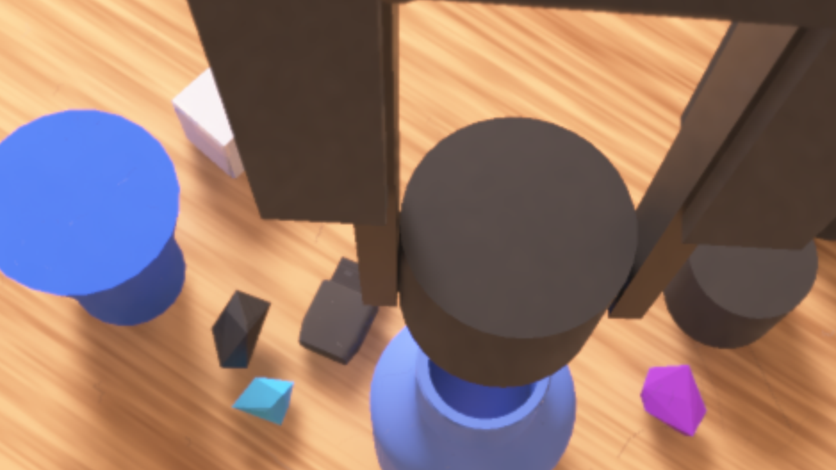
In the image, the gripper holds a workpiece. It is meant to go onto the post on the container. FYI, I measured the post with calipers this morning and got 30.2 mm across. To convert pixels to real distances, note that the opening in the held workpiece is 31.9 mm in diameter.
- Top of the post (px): [484, 364]
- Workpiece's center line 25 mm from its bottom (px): [516, 235]
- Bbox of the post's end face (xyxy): [418, 301, 549, 428]
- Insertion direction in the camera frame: [-0.07, 0.25, 0.96]
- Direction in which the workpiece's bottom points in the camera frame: [-0.08, 0.25, 0.96]
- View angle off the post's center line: 16.7°
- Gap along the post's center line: 40.3 mm
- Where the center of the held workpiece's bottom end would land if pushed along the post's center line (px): [482, 354]
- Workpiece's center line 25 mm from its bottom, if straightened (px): [514, 235]
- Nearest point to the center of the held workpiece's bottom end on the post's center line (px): [502, 302]
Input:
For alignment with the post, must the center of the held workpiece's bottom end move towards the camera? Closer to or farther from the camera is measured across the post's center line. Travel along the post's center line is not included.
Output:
Yes
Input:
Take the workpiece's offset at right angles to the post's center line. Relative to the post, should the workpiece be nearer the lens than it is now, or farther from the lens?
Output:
Nearer
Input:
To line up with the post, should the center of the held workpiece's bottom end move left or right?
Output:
Right
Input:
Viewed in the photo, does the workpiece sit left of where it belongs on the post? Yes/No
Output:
Yes
